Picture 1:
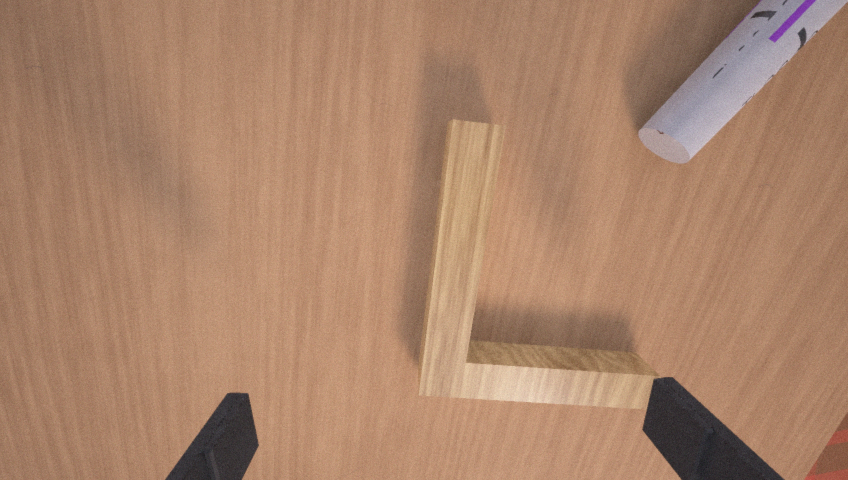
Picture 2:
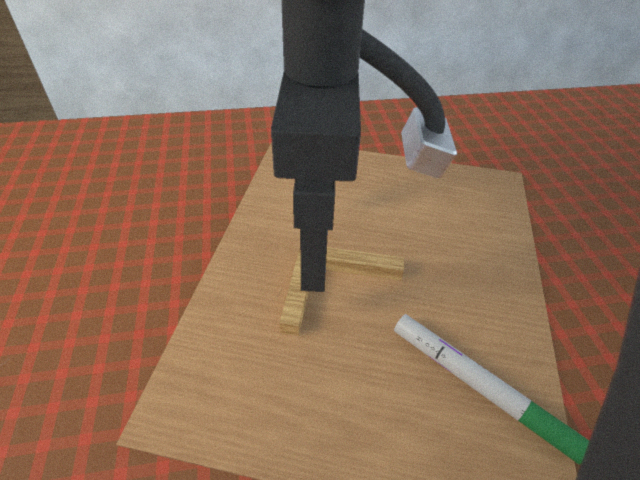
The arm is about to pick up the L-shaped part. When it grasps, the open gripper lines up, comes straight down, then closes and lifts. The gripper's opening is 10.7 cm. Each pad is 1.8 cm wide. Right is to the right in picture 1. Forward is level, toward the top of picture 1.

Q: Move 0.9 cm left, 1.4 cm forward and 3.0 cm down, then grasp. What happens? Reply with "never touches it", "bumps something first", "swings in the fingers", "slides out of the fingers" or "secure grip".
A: secure grip
